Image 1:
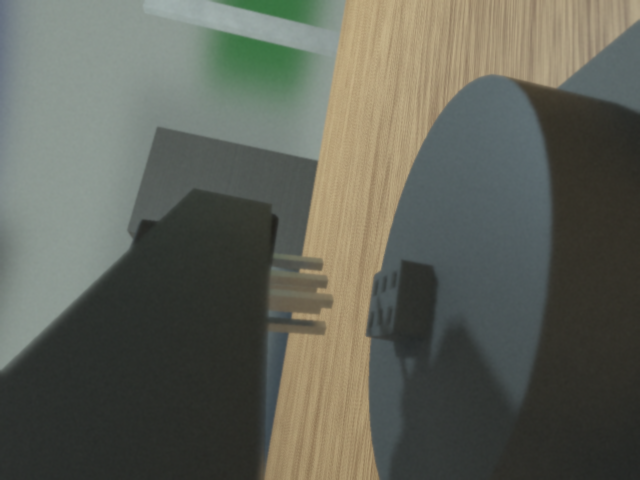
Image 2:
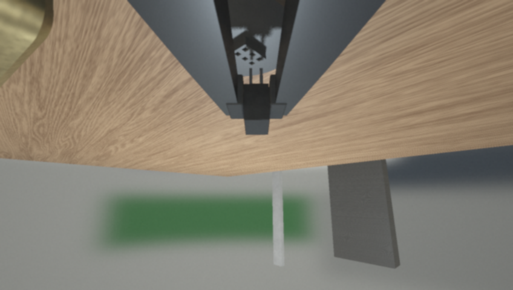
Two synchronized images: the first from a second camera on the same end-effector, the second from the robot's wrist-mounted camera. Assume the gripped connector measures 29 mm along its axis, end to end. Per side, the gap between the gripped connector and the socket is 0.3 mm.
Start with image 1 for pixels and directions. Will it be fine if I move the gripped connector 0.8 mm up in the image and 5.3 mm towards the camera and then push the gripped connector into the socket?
No. Tilt the gripped connector's tail end 5 degrees up in the image and 6 degrees away from the camera, pivoting on its tip. Twist it 41 degrees counterclockwise, as seen from its tail end. Then make that move, and guide it straight in.
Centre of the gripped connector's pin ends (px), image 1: (323, 295)
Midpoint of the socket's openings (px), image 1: (381, 300)
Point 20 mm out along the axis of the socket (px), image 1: (250, 276)
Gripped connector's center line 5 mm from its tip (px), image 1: (292, 292)
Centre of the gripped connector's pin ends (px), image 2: (255, 75)
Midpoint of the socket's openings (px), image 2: (248, 56)
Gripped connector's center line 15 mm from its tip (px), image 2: (256, 101)
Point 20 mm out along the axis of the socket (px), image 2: (248, 93)
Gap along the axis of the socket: 8.2 mm
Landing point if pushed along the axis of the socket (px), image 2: (255, 61)
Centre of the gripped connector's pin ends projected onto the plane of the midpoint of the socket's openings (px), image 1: (373, 304)
